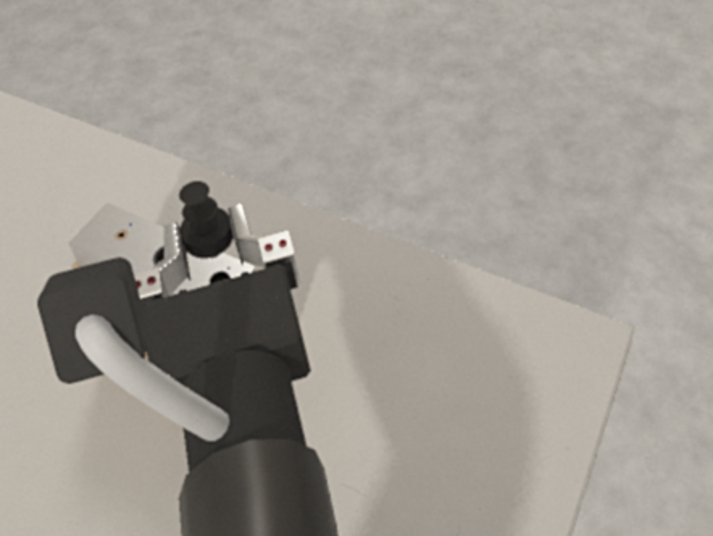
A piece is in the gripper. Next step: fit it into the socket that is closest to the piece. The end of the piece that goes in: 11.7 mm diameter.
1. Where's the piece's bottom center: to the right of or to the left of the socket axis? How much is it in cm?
right, 0.05 cm

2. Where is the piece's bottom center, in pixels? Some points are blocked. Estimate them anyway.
(213, 251)

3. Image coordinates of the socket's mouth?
(219, 279)

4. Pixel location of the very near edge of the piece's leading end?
(215, 258)

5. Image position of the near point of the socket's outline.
(222, 287)

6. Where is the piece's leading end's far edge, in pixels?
(211, 245)

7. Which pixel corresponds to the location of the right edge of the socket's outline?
(229, 276)

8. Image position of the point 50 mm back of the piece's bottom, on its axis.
(195, 196)

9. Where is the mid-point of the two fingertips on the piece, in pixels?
(206, 226)

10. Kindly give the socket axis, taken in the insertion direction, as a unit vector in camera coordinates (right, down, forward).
[0.06, 0.77, 0.64]

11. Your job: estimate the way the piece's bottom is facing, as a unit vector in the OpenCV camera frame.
[0.11, 0.77, 0.63]

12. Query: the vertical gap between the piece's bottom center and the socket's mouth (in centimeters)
2.62 cm

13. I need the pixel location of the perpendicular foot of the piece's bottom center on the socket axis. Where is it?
(213, 253)

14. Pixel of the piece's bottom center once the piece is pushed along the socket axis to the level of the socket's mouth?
(220, 278)

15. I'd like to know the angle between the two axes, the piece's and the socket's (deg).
2.5°
